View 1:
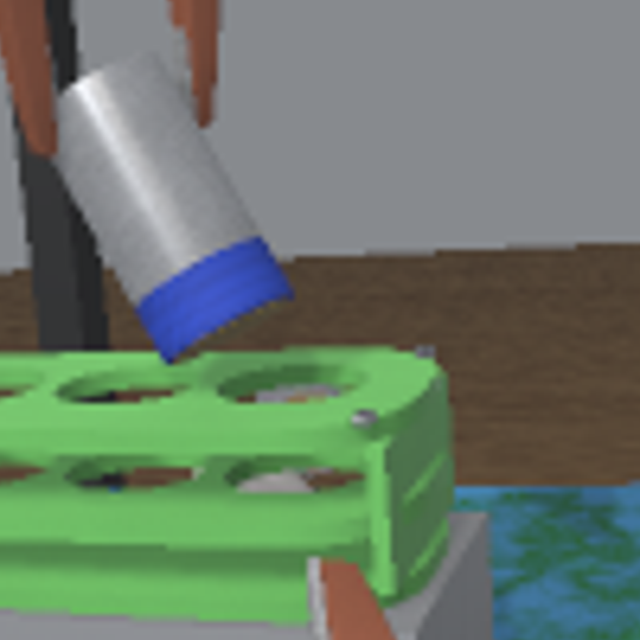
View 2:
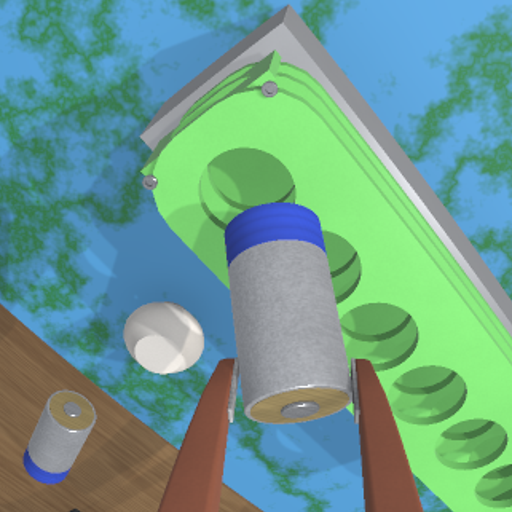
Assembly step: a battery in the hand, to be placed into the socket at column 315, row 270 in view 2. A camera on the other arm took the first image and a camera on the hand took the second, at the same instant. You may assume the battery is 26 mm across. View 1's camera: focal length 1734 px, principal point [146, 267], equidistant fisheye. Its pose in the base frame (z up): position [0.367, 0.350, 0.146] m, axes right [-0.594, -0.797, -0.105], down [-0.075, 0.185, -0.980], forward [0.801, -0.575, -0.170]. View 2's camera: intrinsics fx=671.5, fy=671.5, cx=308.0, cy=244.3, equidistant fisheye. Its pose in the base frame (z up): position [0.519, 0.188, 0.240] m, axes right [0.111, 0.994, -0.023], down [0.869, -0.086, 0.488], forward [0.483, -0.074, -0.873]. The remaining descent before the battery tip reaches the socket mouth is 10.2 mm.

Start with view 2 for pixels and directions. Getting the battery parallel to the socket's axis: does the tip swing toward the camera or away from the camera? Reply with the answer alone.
away
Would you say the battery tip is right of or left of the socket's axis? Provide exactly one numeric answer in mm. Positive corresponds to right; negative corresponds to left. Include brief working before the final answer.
Tip at [272, 230], socket at [315, 270]
Gap along the axis ≈ 10.2 mm
Pushed straight in, it lands at [274, 213]
Its miss has a component of 44.9 px left
Scale that way ≈ 3.47 px/mm
Offset = 44.9 / 3.47 = 12.9 mm
Answer: -12.9
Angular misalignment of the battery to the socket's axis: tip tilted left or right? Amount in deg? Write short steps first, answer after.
Tip at [272, 230]
50 mm back along its center line: [299, 407]
If it were straight, that would be at [255, 344]
The difference has a component of 48.3 px right
At about 4.57 px/mm, that's 48.3 / 4.57 = 10.6 mm
Its back end leans asin(10.6 / 50) = 12° that way, so its tip points left
Answer: left, 12°
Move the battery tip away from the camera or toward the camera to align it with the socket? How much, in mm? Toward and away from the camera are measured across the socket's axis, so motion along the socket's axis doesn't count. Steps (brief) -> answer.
View 2: tip at [272, 230], socket at [315, 270]
View 1: tip at [231, 331], socket at [129, 384]
Let g be the gap along the axis, d the offset away from view 2's camera, and s the offset to the right in view 2
s ≈ -12.9 mm
In view 2 it looks -10.5 mm out along the axis: 0.52 g + 0.85 d + 0.05 s = -10.5
In view 1 it looks 7.3 mm out along the axis: 0.97 g + 0.21 d - 0.09 s = 7.3
Solving: g = 10.2 mm, d = -17.8 mm
Answer: away, 17.8 mm
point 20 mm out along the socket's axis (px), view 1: [117, 277]
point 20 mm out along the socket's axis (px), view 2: [314, 309]
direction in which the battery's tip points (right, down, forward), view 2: [-0.15, -0.84, 0.53]
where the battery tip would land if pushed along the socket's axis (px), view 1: [237, 387]
